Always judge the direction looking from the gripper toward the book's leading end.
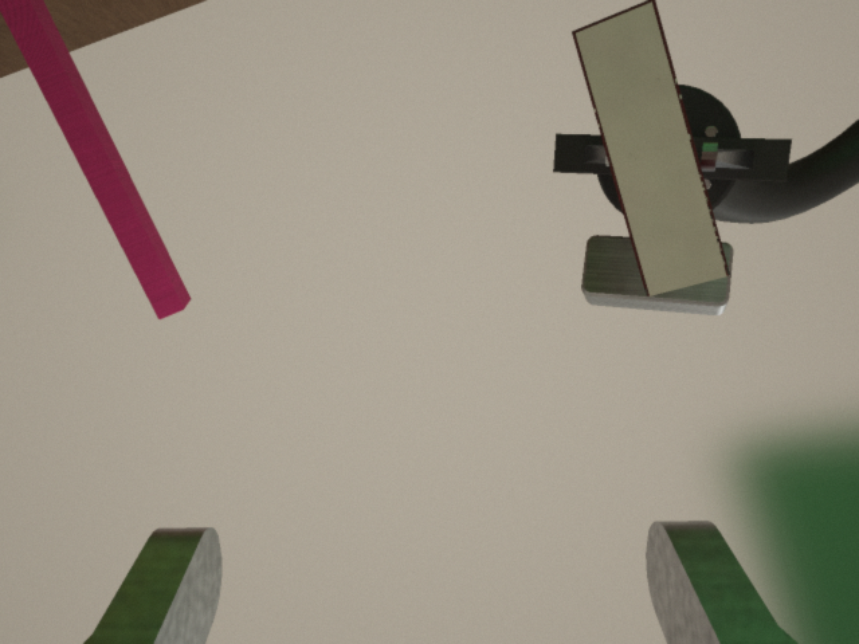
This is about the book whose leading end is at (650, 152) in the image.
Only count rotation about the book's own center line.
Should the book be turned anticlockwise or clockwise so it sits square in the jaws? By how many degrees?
anticlockwise, 21 deg
